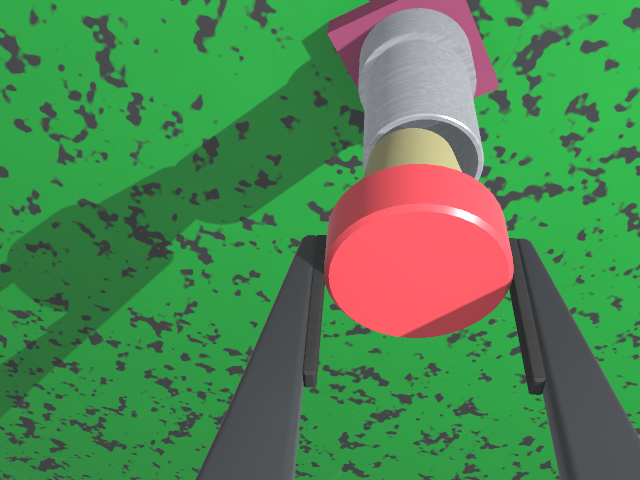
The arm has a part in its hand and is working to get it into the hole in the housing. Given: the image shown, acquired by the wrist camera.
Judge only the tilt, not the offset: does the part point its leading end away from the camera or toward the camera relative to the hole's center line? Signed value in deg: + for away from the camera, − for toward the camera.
0

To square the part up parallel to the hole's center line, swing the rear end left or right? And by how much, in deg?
0°

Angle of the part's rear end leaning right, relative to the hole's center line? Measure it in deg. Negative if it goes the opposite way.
0

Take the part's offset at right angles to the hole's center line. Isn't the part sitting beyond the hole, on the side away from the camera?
No

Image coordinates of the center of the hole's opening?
(422, 166)

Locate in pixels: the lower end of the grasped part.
(411, 164)

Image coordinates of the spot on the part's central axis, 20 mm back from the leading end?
(414, 219)

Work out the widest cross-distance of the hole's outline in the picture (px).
110

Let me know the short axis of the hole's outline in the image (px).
88

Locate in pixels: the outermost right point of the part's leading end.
(454, 161)

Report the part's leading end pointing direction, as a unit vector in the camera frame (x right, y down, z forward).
[0.06, -0.67, 0.74]

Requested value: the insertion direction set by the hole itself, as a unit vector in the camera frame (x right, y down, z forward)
[0.06, -0.67, 0.74]

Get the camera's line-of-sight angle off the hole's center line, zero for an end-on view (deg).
36

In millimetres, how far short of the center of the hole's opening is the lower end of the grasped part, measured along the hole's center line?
6.5 mm

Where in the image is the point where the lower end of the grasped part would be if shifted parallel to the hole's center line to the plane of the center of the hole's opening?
(410, 148)

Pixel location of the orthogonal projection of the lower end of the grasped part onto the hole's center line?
(424, 181)

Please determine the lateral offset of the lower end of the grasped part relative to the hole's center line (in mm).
6.1
